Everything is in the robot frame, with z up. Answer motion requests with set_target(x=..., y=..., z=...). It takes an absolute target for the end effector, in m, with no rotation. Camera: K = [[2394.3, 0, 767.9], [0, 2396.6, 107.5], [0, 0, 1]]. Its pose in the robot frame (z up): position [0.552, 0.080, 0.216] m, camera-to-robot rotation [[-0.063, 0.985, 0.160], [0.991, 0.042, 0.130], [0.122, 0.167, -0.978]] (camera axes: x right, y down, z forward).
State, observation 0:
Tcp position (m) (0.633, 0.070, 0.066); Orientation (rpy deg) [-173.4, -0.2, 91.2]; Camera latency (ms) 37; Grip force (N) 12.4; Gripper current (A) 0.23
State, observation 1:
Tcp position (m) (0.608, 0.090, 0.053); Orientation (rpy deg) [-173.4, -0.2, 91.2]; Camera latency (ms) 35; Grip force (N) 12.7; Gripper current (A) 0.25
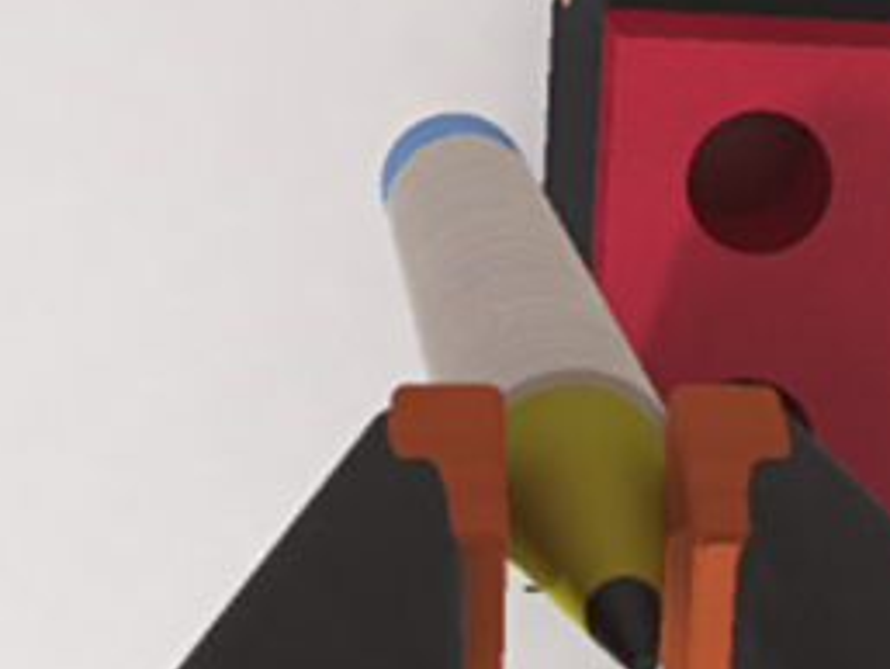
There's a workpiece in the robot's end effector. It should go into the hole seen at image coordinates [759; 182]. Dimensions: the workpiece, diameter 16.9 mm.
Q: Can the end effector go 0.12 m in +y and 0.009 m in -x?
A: set_target(x=0.599, y=0.210, z=0.053)

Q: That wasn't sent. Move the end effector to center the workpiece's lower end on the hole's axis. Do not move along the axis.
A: set_target(x=0.608, y=0.126, z=0.053)
